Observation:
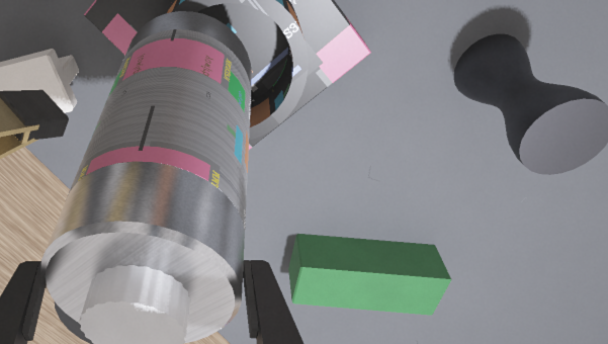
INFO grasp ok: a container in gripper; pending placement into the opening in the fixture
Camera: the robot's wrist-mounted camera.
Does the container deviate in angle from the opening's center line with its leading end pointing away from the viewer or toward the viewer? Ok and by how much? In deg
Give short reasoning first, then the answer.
If it were straight, the container would be seen about 21° from end-on
It's seen about 30° from end-on
Its tail end leans 30 - 21 = 9° away from the viewer, so its leading end points toward the viewer
Answer: 9 degrees toward
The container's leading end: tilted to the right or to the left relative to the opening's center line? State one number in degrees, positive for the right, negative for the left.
0
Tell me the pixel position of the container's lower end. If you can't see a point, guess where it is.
[188, 74]
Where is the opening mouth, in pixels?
[228, 72]
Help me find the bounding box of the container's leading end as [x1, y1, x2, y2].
[130, 14, 247, 124]
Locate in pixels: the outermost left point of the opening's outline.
[165, 62]
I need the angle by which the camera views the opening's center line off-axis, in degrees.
20
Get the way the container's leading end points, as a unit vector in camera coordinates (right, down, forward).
[0.09, -0.74, 0.66]
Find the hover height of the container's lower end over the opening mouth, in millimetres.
4.2
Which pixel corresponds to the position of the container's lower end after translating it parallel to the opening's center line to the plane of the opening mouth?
[189, 70]
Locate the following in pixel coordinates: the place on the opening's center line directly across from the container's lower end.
[228, 76]
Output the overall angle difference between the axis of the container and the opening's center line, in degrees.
8
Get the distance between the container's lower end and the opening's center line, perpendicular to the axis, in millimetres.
18.9
